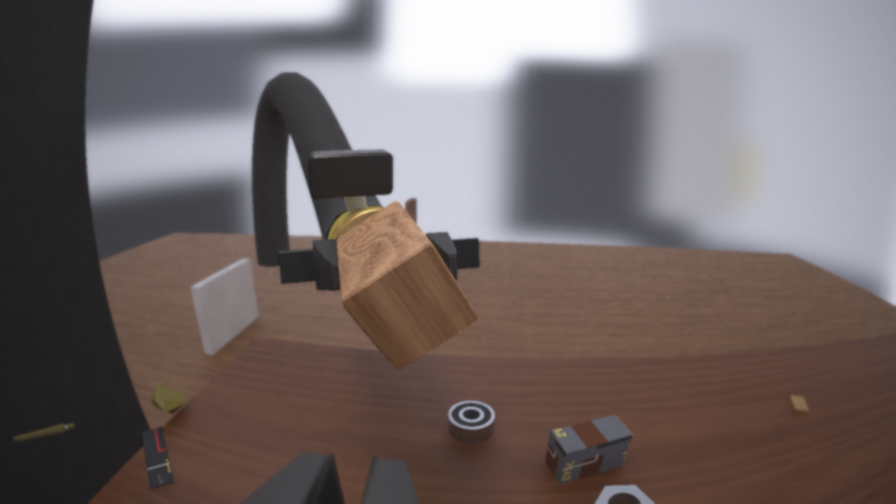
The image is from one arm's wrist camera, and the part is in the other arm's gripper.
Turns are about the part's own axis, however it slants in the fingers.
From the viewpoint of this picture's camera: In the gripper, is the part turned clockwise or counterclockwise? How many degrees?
31 degrees counterclockwise
